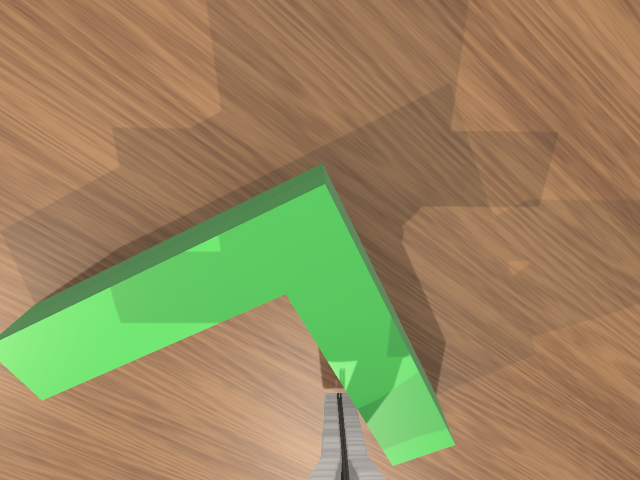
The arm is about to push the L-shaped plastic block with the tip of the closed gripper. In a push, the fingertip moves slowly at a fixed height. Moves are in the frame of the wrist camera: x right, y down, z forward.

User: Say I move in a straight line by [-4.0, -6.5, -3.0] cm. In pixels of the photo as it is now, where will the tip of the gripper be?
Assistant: [195, 222]

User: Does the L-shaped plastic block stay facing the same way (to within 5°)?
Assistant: Yes.
